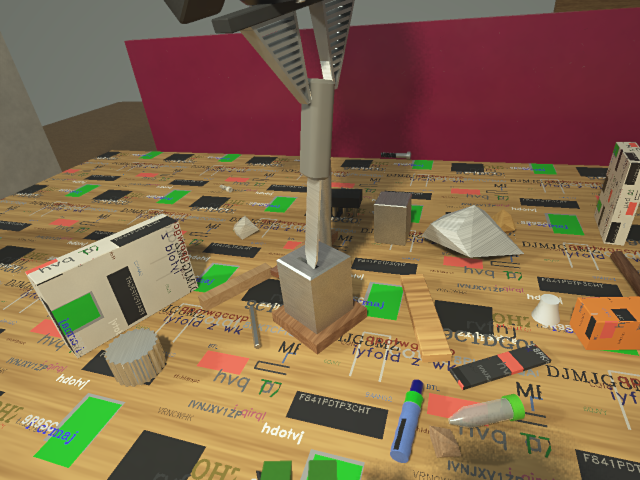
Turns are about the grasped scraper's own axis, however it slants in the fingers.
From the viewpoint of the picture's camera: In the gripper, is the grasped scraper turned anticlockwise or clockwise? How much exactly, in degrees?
clockwise, 20°
